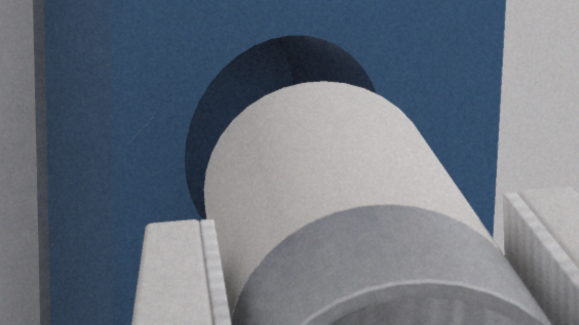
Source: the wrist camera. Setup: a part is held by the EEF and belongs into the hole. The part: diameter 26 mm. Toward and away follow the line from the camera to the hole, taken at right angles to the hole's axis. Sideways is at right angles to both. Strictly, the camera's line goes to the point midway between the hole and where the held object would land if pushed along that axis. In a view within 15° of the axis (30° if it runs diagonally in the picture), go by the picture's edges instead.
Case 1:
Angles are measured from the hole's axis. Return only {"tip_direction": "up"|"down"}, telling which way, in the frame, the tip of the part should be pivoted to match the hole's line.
{"tip_direction": "down"}
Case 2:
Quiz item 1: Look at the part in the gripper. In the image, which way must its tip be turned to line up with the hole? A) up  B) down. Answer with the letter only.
B
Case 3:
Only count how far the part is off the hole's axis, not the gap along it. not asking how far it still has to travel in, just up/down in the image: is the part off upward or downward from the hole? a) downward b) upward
a
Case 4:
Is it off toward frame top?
No
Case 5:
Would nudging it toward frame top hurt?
No
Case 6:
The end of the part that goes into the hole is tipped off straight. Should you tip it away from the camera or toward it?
toward
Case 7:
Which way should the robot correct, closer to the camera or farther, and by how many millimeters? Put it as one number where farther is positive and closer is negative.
+3.6 mm
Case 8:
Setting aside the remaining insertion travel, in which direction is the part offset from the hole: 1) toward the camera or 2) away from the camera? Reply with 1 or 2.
1
